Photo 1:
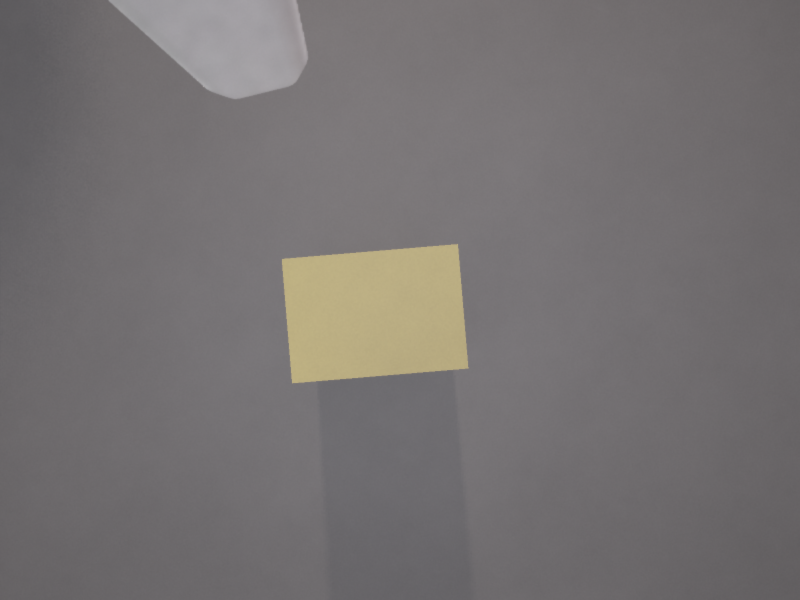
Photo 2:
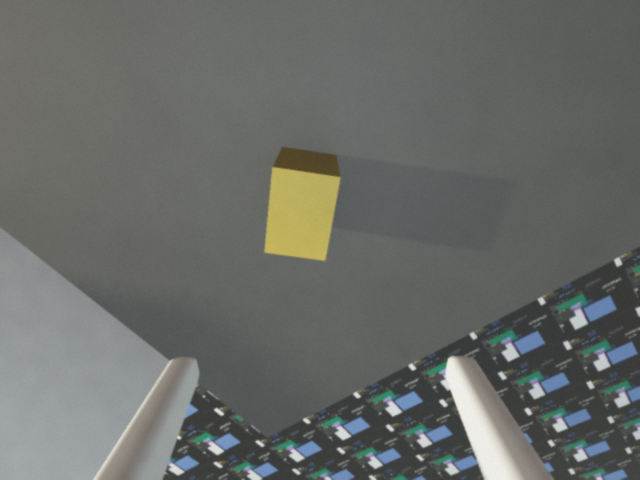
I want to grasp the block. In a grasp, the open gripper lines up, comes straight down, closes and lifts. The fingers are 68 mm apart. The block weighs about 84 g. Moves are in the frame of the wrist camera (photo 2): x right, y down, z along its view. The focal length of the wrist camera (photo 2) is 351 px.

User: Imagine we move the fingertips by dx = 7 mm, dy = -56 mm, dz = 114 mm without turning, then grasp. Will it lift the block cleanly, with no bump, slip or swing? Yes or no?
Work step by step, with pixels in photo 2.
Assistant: Open fingertips: (276, 205) and (390, 204)
Their height above the table: 33 mm
Way in: a finger hits the block at (270, 210).
Answer: No

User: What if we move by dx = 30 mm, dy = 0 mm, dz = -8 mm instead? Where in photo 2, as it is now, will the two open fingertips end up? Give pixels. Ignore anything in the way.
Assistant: (304, 378) and (576, 377)

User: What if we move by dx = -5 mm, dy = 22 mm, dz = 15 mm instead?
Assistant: (198, 420) and (414, 419)
